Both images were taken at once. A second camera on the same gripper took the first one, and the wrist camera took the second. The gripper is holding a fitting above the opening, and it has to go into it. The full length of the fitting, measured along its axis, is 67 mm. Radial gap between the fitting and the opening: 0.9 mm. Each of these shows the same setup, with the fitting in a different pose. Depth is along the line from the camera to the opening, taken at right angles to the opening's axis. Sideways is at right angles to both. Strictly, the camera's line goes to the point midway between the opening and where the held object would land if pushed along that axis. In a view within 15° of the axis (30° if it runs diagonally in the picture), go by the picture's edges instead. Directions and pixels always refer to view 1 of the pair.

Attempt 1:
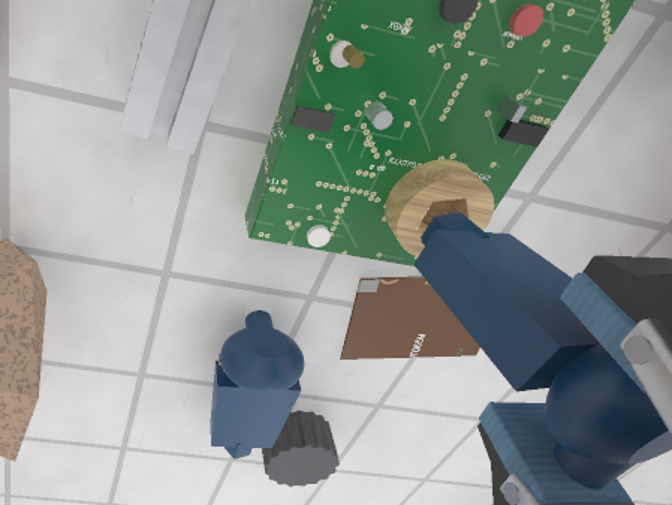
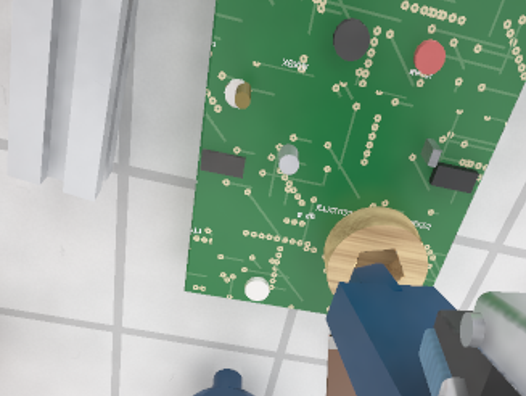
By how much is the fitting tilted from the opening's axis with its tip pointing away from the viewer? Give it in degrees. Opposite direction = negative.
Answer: -13
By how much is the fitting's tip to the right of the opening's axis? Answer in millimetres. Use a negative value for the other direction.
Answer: -2.3
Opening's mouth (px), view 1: (444, 219)
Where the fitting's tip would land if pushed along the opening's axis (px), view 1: (431, 217)

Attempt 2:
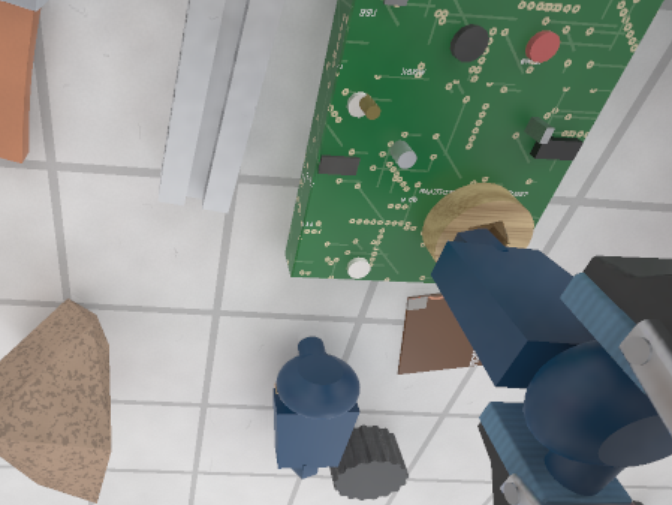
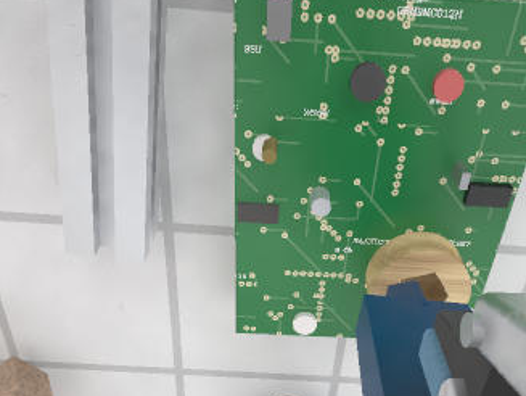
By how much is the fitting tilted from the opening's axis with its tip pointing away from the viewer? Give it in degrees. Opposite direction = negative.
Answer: 0
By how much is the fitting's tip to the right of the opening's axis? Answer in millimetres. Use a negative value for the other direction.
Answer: -3.5
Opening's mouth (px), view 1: (483, 242)
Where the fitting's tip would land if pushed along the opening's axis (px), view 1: (466, 243)

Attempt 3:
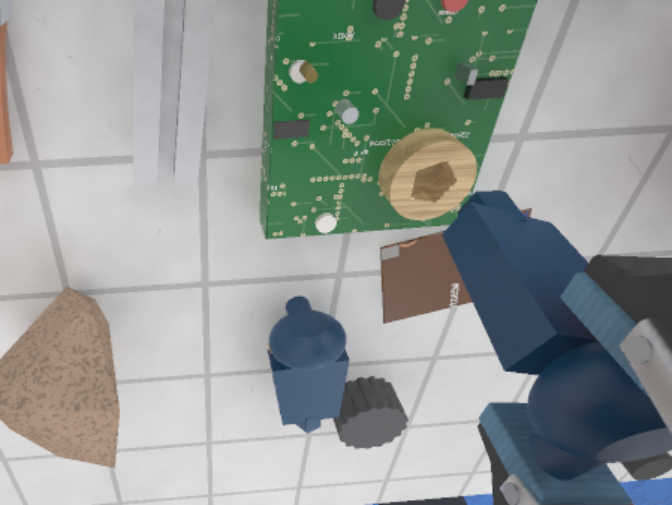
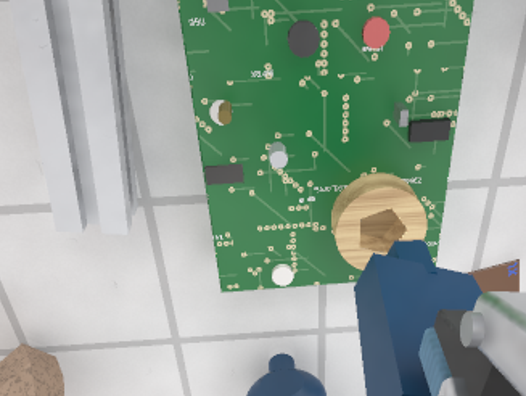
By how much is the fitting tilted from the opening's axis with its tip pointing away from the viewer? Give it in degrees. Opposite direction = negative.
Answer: -7
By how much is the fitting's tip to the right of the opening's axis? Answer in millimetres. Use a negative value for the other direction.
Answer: +4.9
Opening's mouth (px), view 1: (433, 183)
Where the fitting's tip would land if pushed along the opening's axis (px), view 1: (439, 164)

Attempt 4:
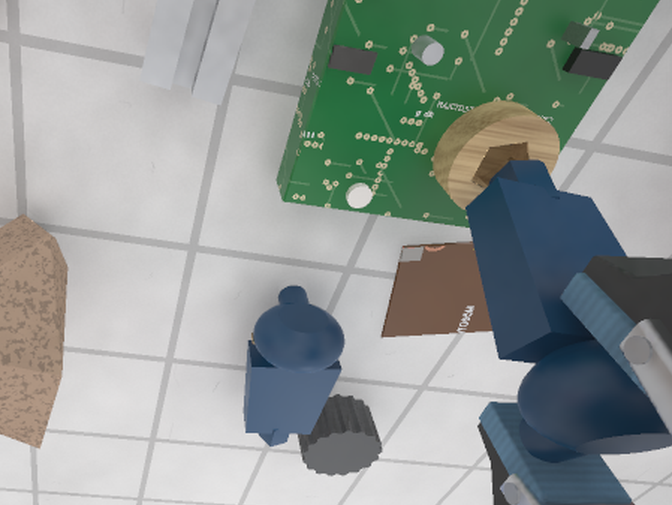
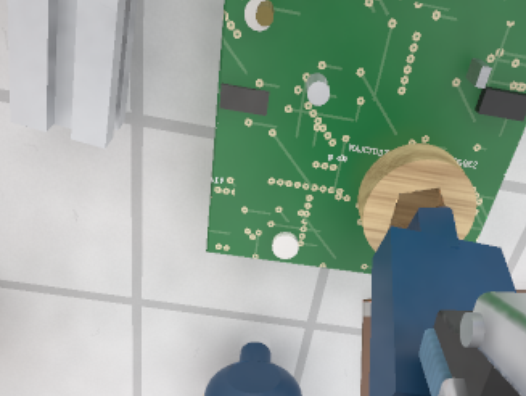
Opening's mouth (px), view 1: (502, 168)
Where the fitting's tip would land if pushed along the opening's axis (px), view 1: (511, 169)

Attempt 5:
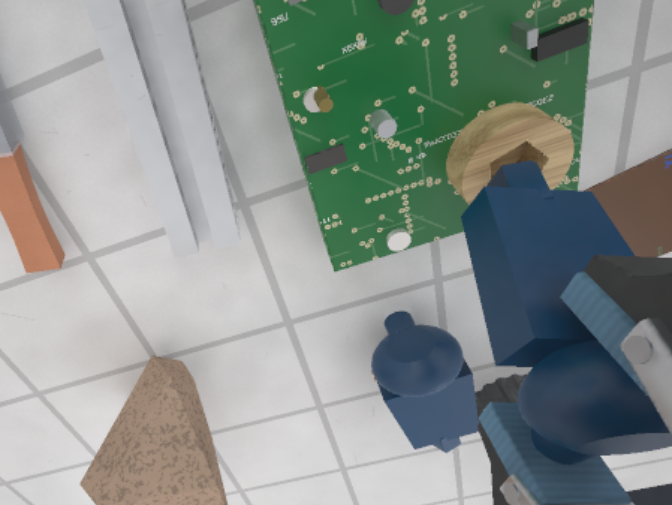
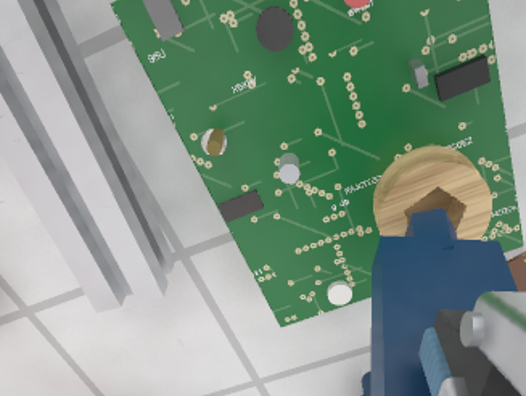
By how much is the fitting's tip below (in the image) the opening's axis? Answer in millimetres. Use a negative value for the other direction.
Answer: +1.7
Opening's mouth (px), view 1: (516, 170)
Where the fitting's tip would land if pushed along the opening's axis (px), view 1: (508, 172)

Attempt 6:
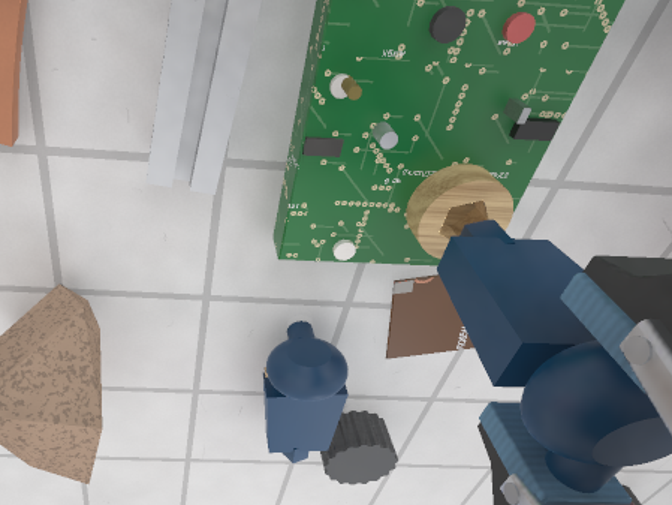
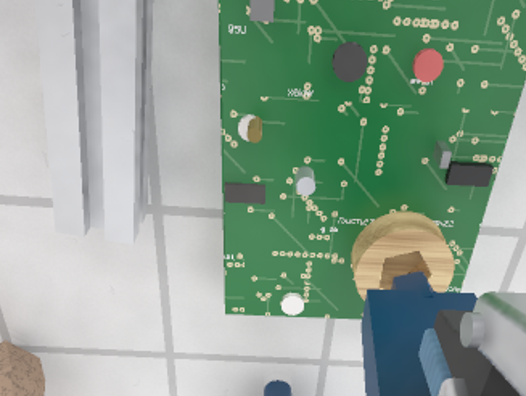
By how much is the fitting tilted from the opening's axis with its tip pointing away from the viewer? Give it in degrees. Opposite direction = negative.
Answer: 0
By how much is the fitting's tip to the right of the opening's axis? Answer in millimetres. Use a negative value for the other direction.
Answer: 0.0
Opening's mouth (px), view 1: (465, 222)
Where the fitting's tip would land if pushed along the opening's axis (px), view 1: (465, 222)
